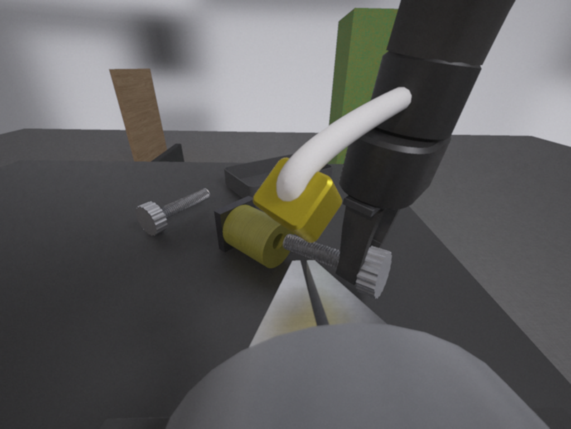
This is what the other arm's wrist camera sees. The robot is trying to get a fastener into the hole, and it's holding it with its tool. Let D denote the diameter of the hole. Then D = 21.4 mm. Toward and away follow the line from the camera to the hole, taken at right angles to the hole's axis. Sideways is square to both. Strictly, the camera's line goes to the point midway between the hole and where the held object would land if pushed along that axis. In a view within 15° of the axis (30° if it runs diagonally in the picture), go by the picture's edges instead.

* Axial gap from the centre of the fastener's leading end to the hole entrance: 7.7 mm
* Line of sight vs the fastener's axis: 58.1°
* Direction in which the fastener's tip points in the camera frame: [-0.80, -0.22, 0.56]
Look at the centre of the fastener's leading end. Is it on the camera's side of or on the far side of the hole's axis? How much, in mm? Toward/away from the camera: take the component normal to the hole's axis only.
Unclear from this view: probably between 2.0 mm to the far side and 12.0 mm to the far side. I'd look again from closer, or from another side.
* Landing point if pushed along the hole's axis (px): (282,239)
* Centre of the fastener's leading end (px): (287,241)
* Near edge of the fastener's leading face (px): (283,239)
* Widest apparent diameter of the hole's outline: 18 px
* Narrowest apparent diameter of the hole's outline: 9 px
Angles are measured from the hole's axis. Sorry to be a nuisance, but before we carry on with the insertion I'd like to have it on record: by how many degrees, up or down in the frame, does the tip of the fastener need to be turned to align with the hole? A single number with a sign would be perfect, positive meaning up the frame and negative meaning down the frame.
+6.3°
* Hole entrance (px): (278,241)
